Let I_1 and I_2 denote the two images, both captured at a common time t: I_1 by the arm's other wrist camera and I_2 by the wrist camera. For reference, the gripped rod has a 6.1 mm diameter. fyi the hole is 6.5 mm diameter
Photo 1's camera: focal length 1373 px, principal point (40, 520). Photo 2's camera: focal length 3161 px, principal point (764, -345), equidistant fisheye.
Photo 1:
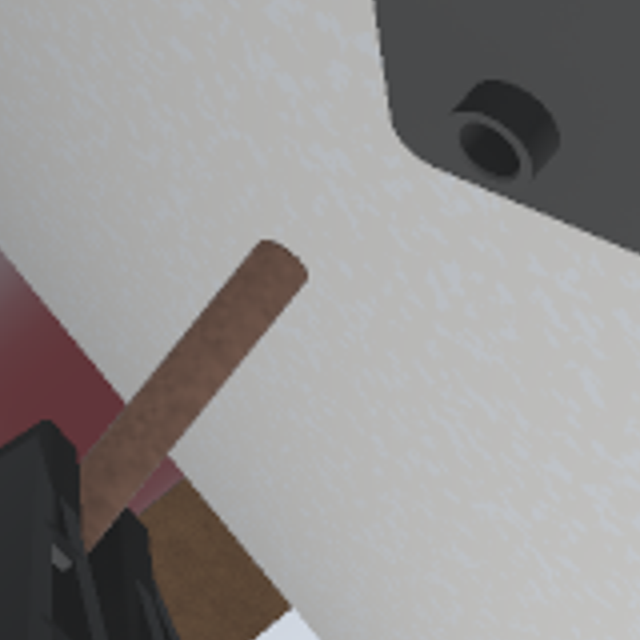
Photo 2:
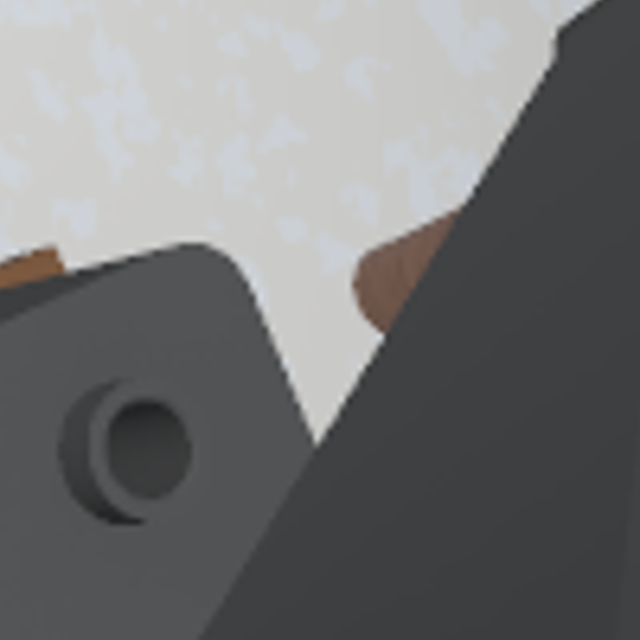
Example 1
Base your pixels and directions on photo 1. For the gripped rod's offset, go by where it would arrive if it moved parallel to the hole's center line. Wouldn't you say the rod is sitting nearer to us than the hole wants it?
No
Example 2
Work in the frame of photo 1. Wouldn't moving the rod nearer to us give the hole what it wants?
Yes
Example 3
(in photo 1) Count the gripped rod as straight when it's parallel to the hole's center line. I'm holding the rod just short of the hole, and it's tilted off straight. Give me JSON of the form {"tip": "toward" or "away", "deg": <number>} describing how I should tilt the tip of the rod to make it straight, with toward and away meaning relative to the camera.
{"tip": "away", "deg": 7}
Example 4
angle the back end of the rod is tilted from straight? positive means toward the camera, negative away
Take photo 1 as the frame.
-7°
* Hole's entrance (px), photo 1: (486, 152)
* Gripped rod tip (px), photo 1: (285, 258)
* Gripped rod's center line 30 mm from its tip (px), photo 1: (92, 497)
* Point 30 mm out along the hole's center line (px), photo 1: (281, 387)
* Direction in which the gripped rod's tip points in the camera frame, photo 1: [0.63, -0.78, 0.05]
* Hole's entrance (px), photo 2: (152, 449)
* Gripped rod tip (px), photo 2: (391, 293)
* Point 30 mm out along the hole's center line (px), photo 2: (405, 411)
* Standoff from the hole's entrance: 16.2 mm
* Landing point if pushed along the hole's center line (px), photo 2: (258, 320)
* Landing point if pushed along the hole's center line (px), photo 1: (387, 143)
